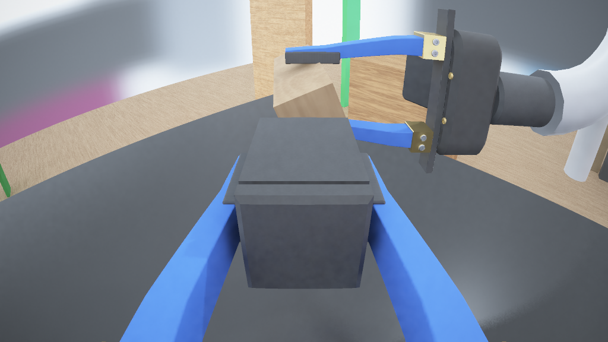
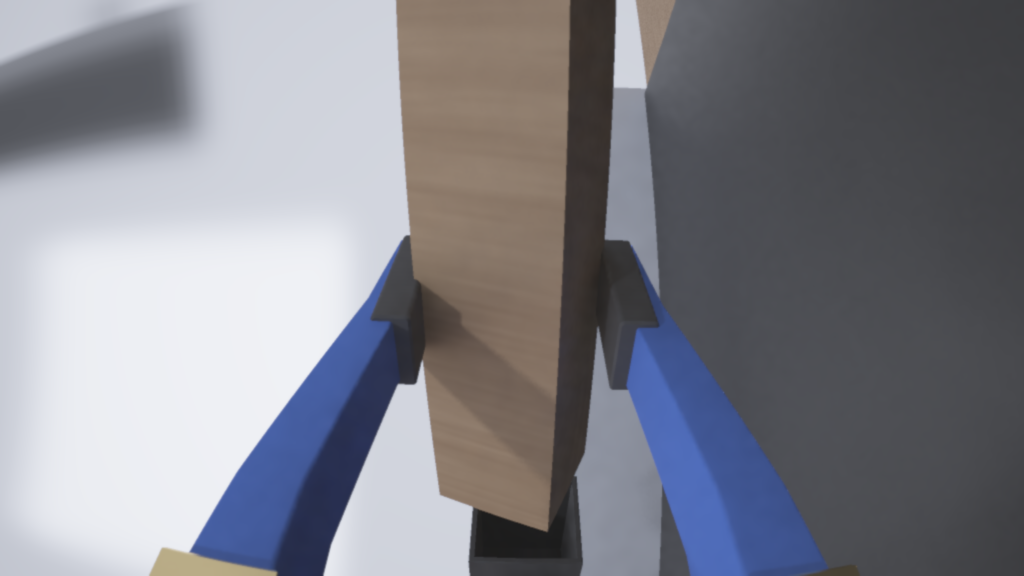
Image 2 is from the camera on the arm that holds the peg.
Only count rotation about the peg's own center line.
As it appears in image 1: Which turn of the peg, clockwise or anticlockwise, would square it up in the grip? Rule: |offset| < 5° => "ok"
Clockwise

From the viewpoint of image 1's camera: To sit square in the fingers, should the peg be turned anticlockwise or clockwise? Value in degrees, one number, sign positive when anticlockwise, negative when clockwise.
-22.3
